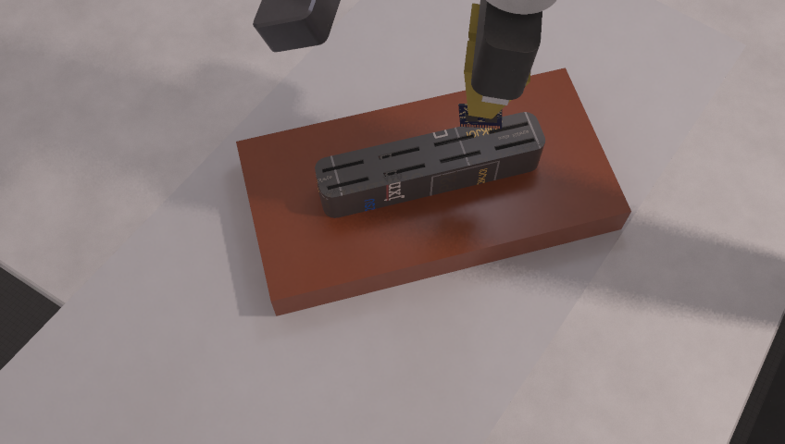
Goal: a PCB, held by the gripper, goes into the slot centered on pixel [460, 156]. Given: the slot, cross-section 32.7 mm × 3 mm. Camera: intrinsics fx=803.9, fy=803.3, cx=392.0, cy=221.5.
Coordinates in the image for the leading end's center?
[481, 127]
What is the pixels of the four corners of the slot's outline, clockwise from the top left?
[439, 159], [479, 150], [480, 153], [441, 162]
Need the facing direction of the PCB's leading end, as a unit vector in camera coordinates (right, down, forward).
[0.12, 0.42, 0.90]
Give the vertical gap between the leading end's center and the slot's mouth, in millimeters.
35.3 mm
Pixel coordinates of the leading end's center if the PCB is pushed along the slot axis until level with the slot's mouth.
[476, 151]
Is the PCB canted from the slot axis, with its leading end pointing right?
Yes
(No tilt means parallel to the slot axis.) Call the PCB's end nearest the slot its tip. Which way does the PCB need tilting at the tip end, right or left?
Left
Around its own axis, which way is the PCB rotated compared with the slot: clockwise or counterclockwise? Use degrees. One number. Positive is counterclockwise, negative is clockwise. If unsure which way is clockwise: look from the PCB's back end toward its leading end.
-23
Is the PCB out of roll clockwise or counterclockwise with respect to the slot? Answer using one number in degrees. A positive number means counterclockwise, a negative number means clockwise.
-23
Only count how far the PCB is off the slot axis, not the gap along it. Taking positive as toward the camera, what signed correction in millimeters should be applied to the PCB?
+6.8 mm
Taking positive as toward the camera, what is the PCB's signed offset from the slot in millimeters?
-6.8 mm
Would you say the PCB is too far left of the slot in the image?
No
